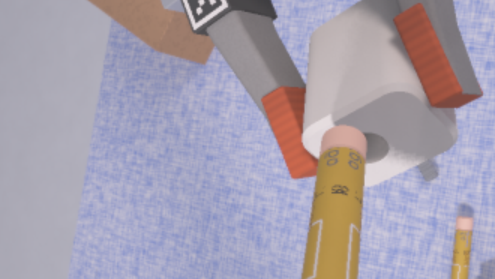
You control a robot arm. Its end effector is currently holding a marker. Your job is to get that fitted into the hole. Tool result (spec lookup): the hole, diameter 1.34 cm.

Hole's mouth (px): (365, 148)
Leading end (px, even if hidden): (344, 140)
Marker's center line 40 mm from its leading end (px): (331, 261)
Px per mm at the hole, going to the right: 3.5
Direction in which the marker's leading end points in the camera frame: [0.07, -0.65, 0.76]
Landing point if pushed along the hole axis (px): (344, 114)
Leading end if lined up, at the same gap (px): (366, 173)
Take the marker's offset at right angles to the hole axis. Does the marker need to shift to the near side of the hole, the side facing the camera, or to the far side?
far
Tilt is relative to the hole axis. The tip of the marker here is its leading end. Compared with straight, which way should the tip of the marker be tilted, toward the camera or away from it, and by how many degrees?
Toward the camera, 6°
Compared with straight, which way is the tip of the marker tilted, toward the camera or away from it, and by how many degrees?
Away from the camera, 6°
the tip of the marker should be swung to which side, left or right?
left
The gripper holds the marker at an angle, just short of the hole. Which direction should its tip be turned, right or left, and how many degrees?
Left, 3 degrees
